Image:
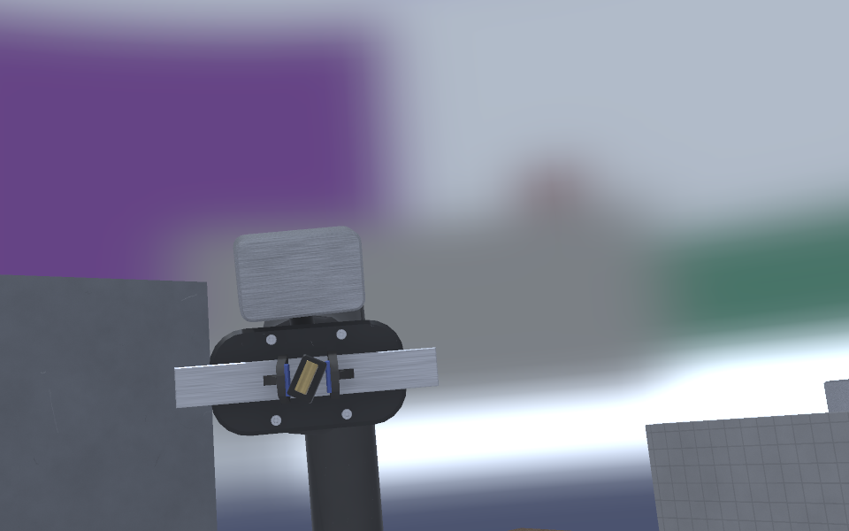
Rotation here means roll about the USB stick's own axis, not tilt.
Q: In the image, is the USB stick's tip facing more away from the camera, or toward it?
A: Toward

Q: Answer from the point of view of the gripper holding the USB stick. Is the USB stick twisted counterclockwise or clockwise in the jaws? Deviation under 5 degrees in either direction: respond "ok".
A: Counterclockwise

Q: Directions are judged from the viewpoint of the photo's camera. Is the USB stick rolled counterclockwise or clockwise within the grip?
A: Clockwise

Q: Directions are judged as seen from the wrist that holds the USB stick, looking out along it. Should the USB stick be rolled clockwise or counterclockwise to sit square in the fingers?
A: Clockwise
